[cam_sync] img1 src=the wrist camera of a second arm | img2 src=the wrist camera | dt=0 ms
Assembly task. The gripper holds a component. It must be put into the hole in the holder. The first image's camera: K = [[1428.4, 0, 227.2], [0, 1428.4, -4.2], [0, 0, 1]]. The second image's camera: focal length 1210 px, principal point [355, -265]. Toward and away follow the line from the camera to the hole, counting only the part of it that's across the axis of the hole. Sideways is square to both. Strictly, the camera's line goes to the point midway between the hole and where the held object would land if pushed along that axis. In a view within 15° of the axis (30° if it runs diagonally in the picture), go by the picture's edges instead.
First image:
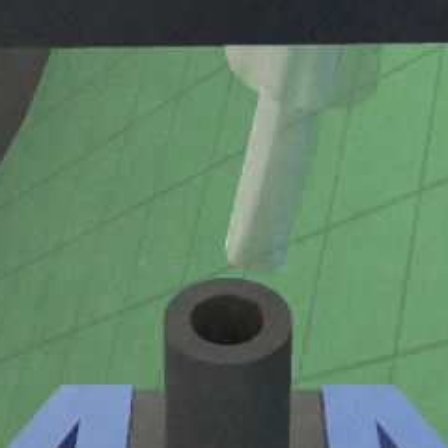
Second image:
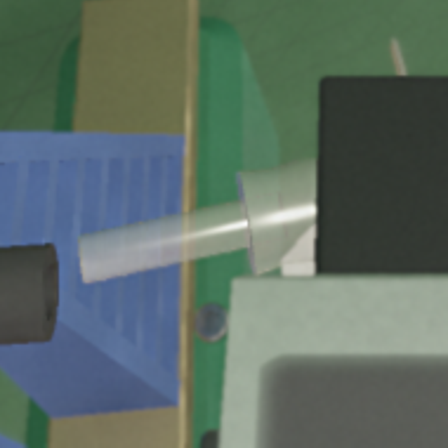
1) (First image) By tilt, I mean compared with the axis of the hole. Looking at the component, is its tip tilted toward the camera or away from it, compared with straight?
away
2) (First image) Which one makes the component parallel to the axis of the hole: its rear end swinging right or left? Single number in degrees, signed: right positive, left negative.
-10
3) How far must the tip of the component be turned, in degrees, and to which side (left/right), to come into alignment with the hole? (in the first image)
10 degrees, right
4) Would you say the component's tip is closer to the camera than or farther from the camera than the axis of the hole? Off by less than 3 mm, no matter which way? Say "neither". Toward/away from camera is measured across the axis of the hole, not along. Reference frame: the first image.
neither
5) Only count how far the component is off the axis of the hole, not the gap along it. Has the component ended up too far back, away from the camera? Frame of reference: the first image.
Yes
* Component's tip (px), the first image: [256, 254]
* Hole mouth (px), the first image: [227, 319]
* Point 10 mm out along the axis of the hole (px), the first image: [227, 167]
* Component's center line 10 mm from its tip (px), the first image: [291, 109]
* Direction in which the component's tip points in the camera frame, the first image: [-0.17, 0.84, 0.52]
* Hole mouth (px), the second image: [50, 291]
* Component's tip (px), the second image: [81, 259]
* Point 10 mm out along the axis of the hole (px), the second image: [179, 282]
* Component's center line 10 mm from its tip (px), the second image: [208, 231]
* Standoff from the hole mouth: 2.6 mm
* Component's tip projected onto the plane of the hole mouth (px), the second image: [47, 261]
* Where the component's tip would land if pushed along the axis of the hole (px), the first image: [255, 291]
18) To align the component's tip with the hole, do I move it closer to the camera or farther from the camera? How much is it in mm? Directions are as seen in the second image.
1.8 mm farther
